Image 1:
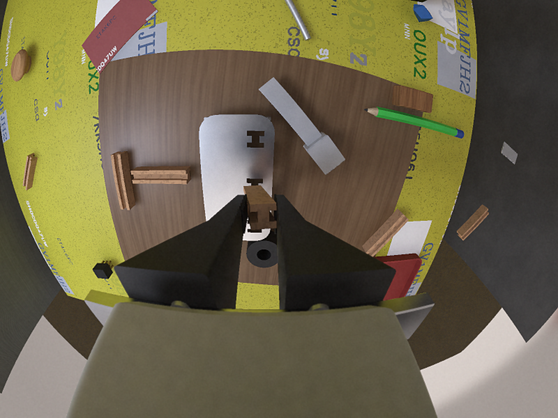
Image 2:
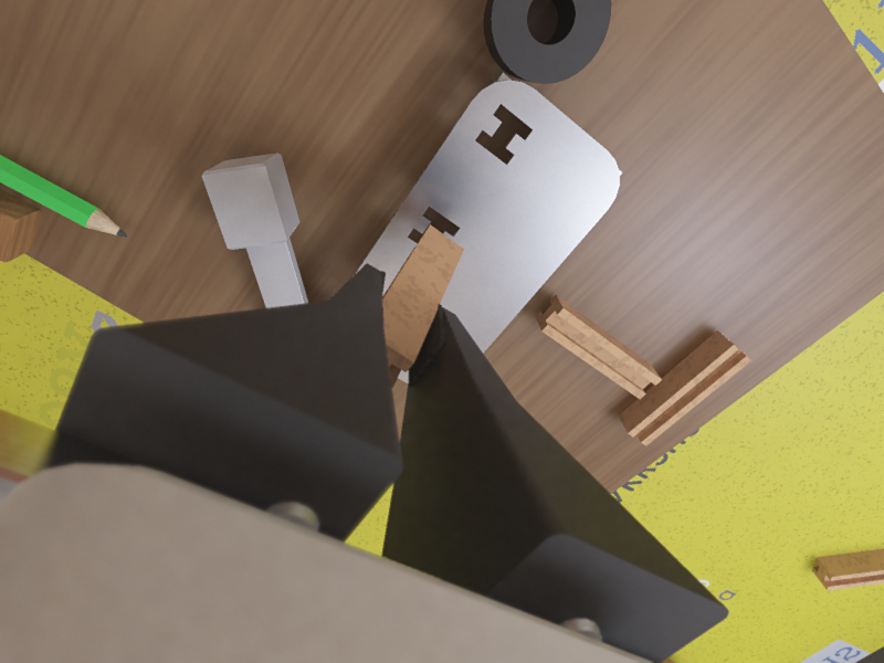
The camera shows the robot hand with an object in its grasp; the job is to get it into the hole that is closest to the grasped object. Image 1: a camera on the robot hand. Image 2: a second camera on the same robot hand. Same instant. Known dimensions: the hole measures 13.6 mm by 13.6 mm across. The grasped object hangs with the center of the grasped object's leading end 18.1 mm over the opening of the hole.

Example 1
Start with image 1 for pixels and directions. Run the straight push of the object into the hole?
No. Tilt the object's tail end 7° left and 14° away from the camera, pivoting on its leading end. Move the object 1 mm right. Then push it straight in.
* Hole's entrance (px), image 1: (254, 186)
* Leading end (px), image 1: (252, 194)
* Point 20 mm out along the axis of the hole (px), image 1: (253, 195)
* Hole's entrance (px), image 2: (433, 232)
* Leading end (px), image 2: (436, 251)
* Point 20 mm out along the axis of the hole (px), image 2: (435, 251)
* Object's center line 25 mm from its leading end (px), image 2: (416, 288)
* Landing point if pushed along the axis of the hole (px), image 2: (434, 234)
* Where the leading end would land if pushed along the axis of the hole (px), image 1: (253, 185)
